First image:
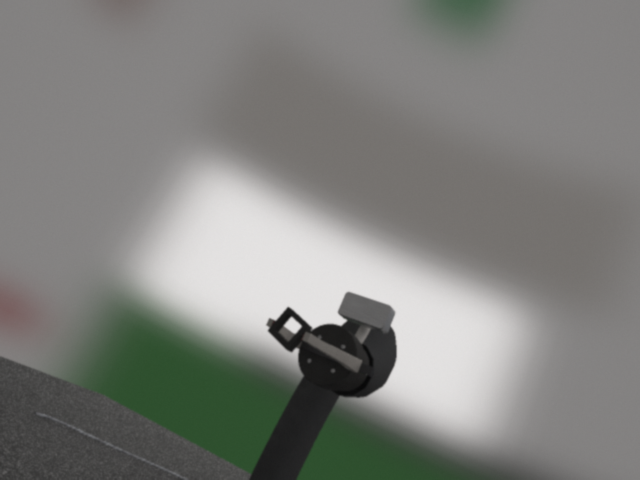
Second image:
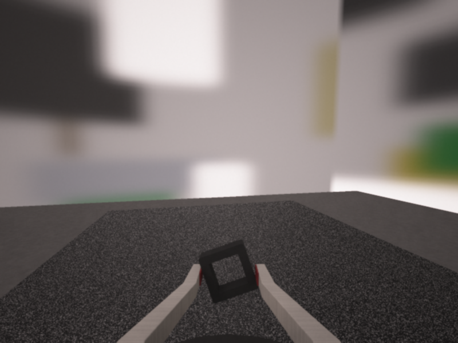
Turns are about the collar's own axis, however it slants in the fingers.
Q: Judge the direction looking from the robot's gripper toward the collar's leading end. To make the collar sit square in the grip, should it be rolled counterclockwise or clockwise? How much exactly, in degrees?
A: 19° clockwise
